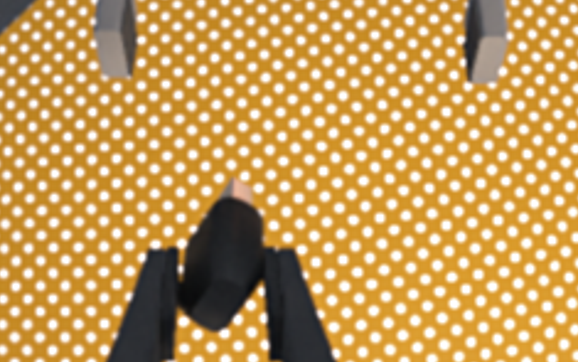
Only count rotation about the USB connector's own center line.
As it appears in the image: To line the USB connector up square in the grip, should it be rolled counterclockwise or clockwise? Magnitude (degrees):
counterclockwise, 31°

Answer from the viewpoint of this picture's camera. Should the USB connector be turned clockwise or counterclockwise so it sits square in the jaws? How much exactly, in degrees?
counterclockwise, 31°

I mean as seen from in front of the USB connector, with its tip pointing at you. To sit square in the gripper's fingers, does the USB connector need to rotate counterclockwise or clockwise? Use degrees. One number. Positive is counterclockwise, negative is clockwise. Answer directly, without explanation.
-31
